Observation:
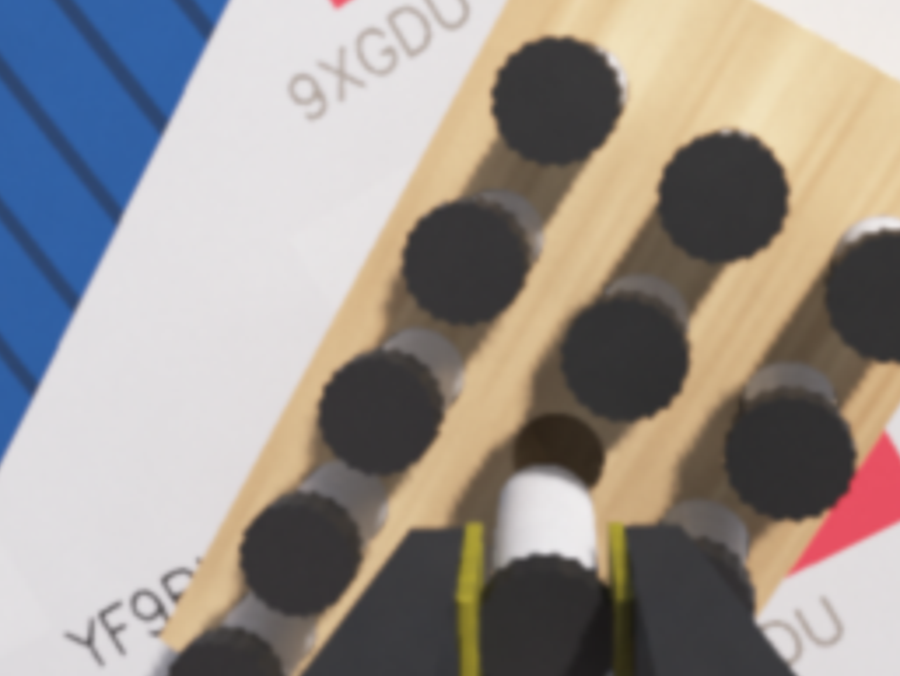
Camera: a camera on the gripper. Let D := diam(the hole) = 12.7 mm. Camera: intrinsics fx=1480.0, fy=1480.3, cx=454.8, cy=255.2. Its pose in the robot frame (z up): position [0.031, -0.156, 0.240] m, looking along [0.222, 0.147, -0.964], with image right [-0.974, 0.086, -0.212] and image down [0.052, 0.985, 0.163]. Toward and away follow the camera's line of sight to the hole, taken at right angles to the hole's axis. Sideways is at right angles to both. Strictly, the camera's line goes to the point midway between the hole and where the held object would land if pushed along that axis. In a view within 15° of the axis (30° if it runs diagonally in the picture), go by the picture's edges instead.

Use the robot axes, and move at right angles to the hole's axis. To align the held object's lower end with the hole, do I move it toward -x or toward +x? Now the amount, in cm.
-x, 0.1 cm

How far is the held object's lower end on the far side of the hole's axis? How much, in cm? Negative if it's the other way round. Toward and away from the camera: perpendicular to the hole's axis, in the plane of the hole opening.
+0.4

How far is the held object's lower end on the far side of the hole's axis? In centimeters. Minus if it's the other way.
+0.4

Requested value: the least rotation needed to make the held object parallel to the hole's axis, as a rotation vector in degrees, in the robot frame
[1, 9, 0]

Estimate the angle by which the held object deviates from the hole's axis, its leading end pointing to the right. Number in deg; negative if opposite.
-8

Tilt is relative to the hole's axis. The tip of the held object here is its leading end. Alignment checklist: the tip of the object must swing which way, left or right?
right

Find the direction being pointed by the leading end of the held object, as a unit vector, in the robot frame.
[0.15, -0.02, -0.99]

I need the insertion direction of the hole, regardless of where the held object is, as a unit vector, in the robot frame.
[0.00, 0.00, -1.00]

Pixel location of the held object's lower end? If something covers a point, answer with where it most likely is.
(545, 507)

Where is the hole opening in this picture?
(558, 458)

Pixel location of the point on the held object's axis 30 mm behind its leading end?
(545, 601)

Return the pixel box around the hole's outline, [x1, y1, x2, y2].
[512, 412, 604, 503]

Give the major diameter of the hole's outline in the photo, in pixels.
95 px

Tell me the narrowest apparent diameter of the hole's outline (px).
88 px

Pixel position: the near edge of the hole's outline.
(577, 417)

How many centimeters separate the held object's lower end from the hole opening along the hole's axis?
0.9 cm

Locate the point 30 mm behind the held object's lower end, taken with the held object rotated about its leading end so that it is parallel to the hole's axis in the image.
(503, 596)

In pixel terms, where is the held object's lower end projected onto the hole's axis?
(548, 479)

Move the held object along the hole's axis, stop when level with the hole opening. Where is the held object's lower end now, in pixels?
(555, 485)
